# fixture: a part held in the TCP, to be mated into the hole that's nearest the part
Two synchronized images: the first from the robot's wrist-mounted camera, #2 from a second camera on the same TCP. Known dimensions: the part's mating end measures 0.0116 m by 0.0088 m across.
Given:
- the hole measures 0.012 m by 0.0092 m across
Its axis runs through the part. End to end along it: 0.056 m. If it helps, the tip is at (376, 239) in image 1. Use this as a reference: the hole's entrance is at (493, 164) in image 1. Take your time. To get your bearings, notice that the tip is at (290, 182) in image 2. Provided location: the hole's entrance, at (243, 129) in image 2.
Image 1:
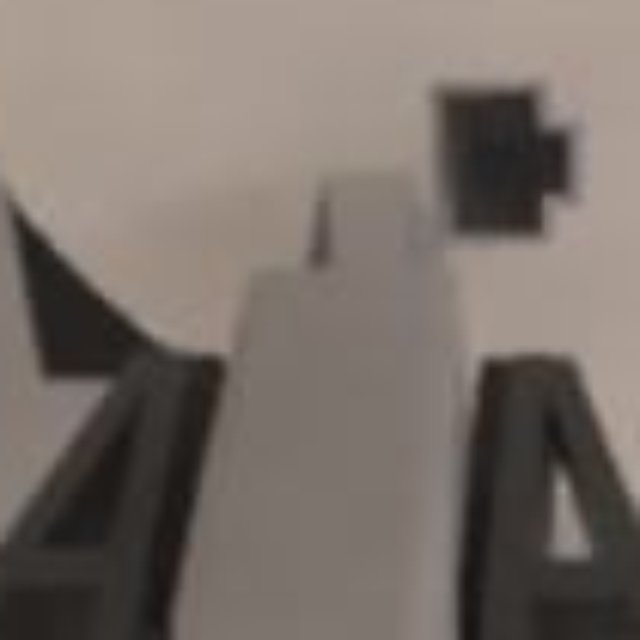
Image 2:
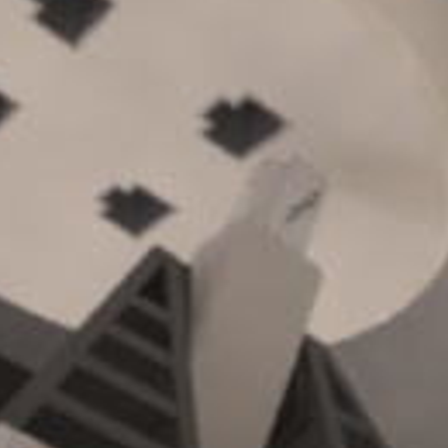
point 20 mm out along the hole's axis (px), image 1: (469, 304)
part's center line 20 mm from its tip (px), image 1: (355, 389)
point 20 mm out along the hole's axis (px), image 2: (206, 234)
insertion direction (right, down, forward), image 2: [0.27, -0.70, 0.66]
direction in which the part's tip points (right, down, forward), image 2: [0.32, -0.68, 0.66]
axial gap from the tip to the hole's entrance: 6.0 mm
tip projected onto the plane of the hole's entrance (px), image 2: (299, 151)
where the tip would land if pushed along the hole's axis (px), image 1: (386, 199)
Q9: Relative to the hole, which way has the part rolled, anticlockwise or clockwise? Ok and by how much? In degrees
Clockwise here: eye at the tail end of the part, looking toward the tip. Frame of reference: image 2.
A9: 0.5 degrees anticlockwise
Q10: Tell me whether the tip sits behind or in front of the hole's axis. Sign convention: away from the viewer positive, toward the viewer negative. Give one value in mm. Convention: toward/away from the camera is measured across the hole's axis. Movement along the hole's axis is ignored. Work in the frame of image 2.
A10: 0.9
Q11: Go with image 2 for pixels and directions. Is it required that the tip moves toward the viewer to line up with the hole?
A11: yes
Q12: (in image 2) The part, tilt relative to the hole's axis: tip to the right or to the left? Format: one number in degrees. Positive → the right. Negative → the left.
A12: 2.9
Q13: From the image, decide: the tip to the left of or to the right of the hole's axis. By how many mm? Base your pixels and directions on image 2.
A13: 8.7 mm right
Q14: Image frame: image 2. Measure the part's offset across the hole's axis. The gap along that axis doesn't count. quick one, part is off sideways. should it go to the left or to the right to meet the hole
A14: to the left
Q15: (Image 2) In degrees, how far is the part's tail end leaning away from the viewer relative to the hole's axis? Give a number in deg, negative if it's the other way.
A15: -0.9
